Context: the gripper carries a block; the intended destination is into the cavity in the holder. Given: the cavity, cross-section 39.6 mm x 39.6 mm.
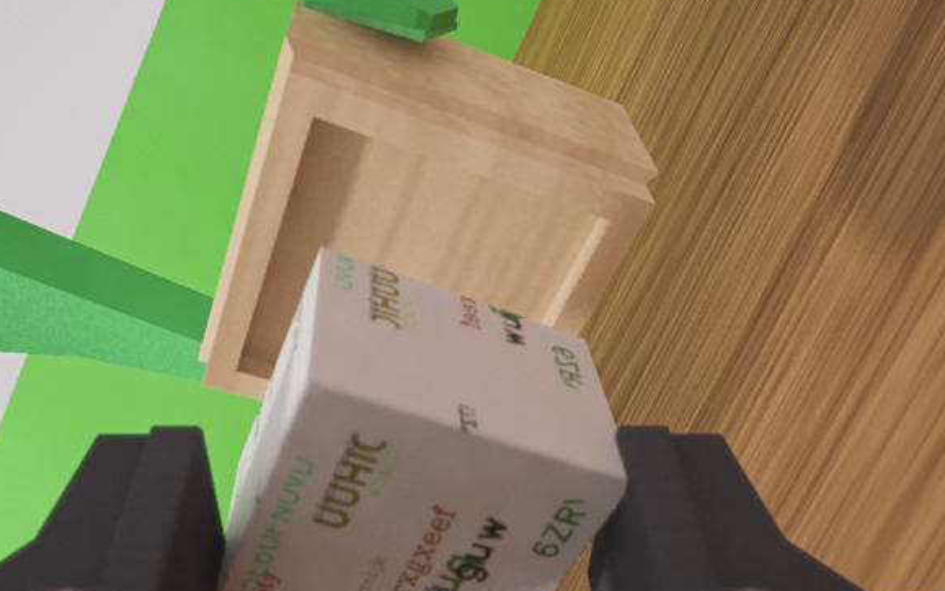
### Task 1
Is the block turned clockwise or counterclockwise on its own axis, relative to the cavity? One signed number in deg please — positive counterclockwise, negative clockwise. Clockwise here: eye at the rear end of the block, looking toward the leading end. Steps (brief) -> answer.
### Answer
Across its leading end, its midline runs from (277,362) to (522,439)
Matched to the cavity, that would run from (275,366) to (524,436)
So it's rolled about 2° clockwise
Answer: -2
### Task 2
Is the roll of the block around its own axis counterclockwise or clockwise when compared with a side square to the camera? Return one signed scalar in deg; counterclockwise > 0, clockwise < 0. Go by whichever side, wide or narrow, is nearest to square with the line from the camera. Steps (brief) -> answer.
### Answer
Across its leading end, its midline runs from (277,362) to (522,439)
Square to the camera, that would run from (272,407) to (536,396)
So it's rolled about 24° clockwise
Answer: -24
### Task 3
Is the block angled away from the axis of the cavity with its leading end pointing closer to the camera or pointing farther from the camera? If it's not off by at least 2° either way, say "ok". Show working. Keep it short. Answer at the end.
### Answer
If it were straight, the block would be seen about 39° from end-on
It's seen about 36° from end-on
Its rear end leans 39 - 36 = 3° closer to the camera, so its leading end points farther from the camera
Answer: Farther
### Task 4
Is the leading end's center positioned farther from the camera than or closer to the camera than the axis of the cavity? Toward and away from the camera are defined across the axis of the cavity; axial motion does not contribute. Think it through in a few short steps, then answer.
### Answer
Leading end at (404,402), cavity at (412,300)
Gap along the axis ≈ 17.8 mm
Pushed straight in, it lands at (403,321)
Its miss has a component of 20.8 px farther from the camera
Scale that way ≈ 6.18 px/mm
Offset = 20.8 / 6.18 = 3.4 mm
Answer: Farther
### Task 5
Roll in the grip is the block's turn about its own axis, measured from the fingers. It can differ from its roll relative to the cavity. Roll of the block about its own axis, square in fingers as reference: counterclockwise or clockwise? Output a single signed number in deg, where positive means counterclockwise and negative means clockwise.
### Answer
-22
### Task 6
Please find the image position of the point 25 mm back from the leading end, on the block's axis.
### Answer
(410,548)
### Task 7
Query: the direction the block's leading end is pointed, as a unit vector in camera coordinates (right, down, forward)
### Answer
[-0.03, -0.60, 0.80]
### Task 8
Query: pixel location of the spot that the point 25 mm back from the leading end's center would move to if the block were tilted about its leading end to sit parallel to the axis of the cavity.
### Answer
(405,557)
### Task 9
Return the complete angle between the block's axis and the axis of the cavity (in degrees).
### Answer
3°
